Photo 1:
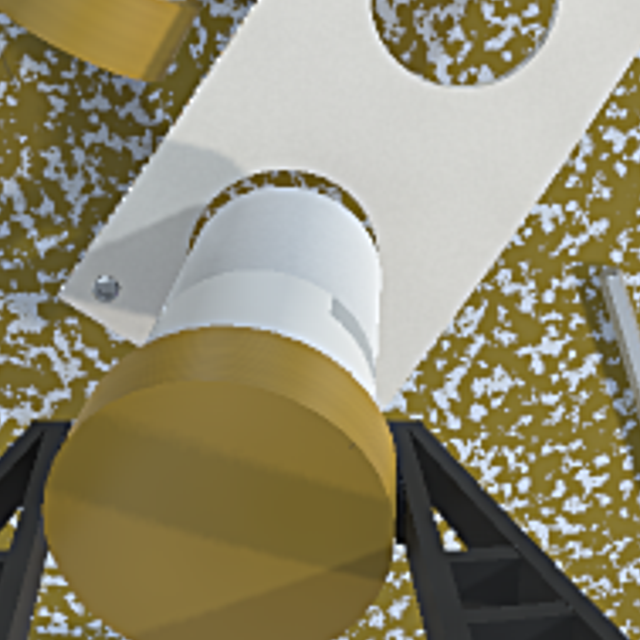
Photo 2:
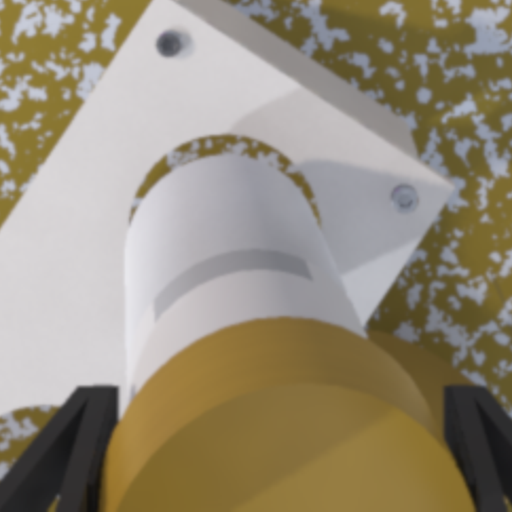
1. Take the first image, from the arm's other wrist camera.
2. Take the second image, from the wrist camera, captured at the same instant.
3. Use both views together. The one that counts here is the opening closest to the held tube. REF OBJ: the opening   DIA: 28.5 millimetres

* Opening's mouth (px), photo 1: (283, 260)
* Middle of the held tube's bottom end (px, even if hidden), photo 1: (285, 274)
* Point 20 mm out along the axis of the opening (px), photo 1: (289, 310)
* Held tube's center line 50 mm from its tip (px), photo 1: (242, 435)
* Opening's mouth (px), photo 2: (224, 229)
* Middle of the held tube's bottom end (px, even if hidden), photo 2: (222, 249)
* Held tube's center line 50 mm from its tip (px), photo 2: (264, 444)
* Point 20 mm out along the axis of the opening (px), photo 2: (217, 289)
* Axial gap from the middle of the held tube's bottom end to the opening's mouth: 0.007 m
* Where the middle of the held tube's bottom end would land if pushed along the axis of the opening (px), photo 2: (224, 230)
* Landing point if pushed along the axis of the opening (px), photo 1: (283, 259)

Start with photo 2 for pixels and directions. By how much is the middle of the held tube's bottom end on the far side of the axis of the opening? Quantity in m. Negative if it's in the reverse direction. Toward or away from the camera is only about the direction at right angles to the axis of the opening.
0.000

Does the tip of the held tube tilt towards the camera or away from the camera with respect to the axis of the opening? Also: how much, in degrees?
Away, 1°

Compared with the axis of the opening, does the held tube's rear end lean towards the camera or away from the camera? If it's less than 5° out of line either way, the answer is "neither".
neither

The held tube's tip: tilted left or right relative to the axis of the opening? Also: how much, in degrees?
Left, 8°
